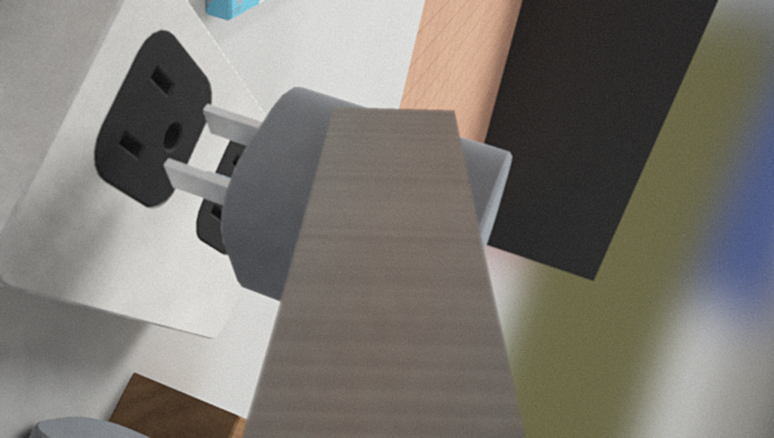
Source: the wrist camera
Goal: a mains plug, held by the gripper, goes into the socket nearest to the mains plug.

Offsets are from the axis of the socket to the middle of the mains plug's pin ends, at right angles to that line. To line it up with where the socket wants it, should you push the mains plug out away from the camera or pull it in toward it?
Push out
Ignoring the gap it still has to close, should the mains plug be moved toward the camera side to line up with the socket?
No
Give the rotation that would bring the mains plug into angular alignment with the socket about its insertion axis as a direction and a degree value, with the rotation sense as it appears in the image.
anticlockwise 19 deg
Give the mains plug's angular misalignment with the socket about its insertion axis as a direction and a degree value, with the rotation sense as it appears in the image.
clockwise 19 deg
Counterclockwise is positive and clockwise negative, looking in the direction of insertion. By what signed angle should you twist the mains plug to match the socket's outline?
+19°
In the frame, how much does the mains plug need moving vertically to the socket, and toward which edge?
4.4 mm, toward the top edge
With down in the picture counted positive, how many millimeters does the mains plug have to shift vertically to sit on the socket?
-4.4 mm
